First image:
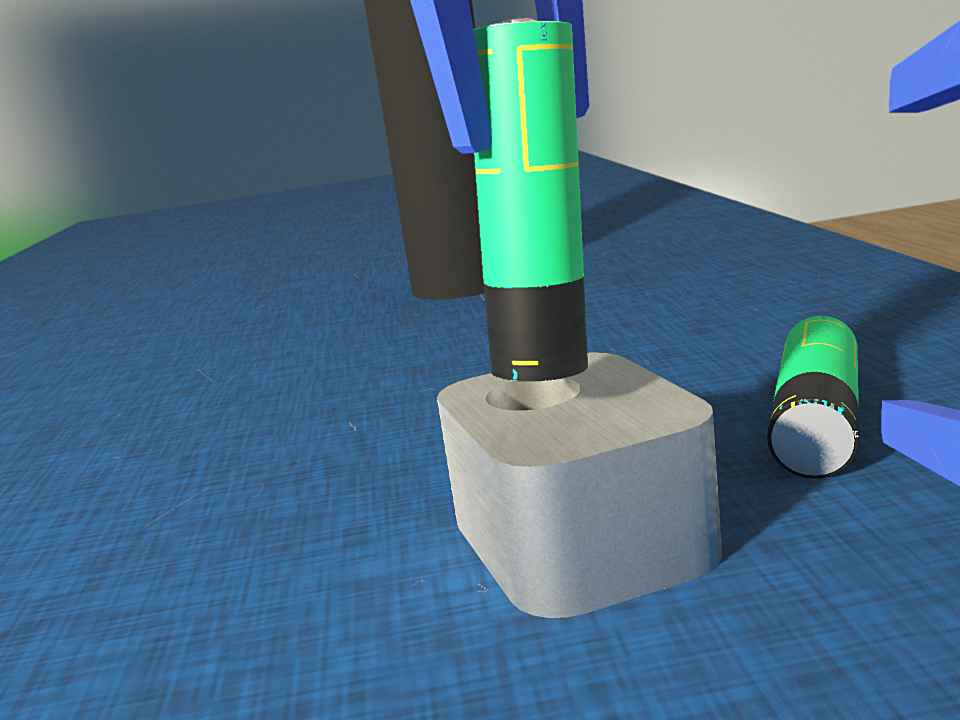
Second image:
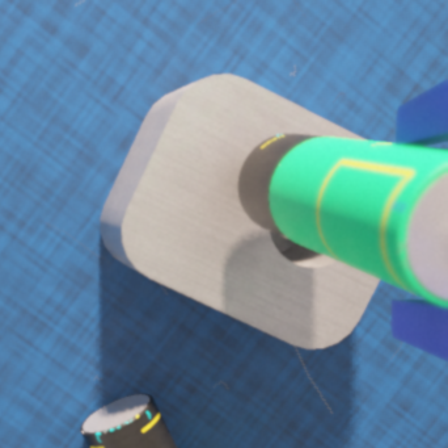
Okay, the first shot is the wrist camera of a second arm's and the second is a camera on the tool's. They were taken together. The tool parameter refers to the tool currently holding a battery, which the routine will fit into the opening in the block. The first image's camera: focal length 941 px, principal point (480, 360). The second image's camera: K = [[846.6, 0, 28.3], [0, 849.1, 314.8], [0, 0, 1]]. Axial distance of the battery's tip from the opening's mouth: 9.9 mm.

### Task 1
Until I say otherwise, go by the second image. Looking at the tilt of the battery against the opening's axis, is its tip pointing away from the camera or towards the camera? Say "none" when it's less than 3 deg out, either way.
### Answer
none
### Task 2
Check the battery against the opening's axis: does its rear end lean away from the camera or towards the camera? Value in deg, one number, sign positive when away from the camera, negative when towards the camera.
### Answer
0.8
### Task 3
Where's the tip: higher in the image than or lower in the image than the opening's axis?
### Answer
Higher
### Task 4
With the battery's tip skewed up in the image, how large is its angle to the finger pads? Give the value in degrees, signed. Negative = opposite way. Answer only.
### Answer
9.9
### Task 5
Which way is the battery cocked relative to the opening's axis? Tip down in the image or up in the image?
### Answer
Up
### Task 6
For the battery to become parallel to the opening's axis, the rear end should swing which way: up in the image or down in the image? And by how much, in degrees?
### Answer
5.3 deg up
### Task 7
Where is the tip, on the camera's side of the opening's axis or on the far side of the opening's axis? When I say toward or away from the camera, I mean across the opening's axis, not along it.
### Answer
Camera's side
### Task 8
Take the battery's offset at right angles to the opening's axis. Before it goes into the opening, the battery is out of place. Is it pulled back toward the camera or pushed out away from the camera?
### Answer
Pulled back
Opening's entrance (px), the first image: (532, 392)
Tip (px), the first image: (539, 369)
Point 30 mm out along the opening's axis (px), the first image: (516, 266)
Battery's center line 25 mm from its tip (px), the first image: (532, 254)
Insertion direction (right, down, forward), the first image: [0.14, 0.94, 0.30]
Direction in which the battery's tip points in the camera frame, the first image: [0.07, 0.97, 0.23]
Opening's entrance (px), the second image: (315, 218)
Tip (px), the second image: (285, 183)
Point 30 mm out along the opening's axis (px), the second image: (377, 225)
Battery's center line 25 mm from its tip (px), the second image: (334, 196)
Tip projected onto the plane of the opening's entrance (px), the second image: (269, 183)
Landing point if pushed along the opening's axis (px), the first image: (544, 412)
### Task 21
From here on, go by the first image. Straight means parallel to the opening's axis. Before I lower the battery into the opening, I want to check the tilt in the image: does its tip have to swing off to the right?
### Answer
Yes
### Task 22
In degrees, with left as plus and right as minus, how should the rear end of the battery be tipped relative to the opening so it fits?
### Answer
+3.5°
